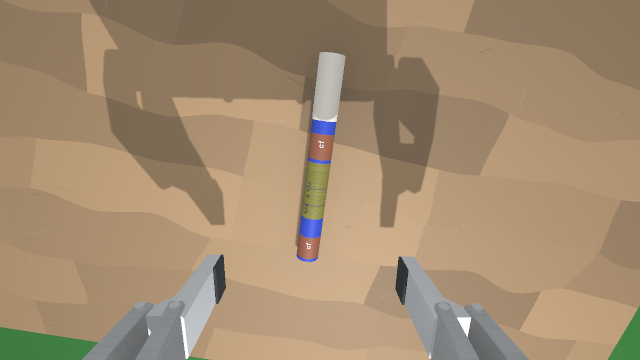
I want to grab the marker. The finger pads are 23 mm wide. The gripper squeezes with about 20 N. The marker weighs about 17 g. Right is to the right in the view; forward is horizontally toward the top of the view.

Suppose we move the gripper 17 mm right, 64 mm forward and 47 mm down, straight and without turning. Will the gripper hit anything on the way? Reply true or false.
true
